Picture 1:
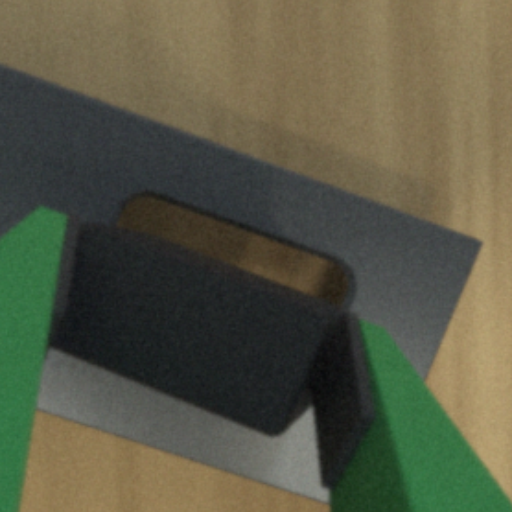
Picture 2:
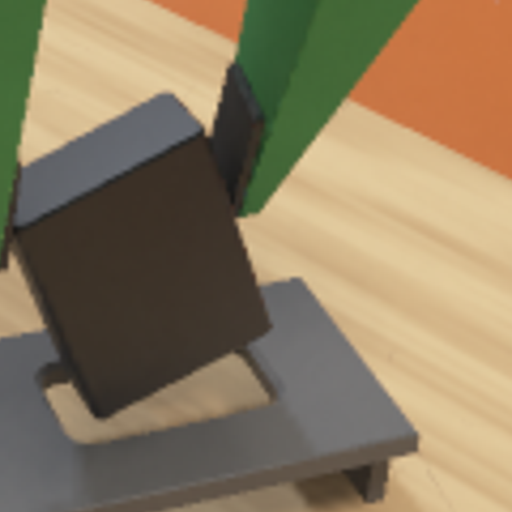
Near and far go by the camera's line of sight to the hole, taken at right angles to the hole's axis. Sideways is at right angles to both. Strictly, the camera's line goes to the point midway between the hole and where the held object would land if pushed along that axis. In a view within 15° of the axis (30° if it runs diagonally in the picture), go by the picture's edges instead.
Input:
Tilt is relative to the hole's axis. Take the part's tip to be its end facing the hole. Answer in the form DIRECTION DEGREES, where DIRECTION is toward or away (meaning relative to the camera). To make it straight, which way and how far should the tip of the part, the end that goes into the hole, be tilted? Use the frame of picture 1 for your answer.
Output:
toward 19.0
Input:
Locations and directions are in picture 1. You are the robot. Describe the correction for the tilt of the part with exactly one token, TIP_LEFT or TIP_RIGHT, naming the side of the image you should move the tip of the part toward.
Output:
TIP_LEFT
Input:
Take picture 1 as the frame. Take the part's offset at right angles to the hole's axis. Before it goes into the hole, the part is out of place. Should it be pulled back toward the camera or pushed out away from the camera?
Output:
Pulled back
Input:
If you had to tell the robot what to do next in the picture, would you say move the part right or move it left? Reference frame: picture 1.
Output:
I'd say move it right.
